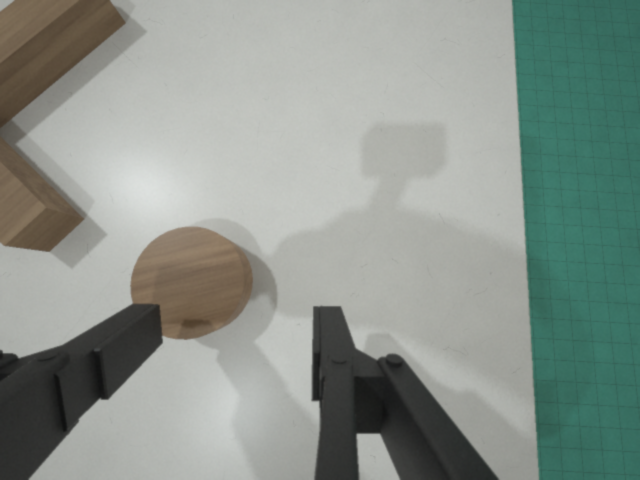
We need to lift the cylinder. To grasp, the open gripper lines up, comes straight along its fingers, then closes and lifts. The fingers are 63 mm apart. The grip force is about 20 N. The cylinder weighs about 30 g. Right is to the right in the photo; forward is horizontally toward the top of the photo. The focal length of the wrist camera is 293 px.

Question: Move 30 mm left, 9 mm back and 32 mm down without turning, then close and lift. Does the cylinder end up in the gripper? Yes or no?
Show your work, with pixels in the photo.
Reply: Open fingertips: (133, 334) and (255, 336)
Their height above the table: 7 mm
Way in: clear.
The fingers overlap it by 13 mm from their tips.
They meet a corner or a slope.
That's too steep for friction to hold.
Answer: No

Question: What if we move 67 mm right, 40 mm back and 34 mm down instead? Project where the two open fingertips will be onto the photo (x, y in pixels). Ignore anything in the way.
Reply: (320, 396) and (442, 397)
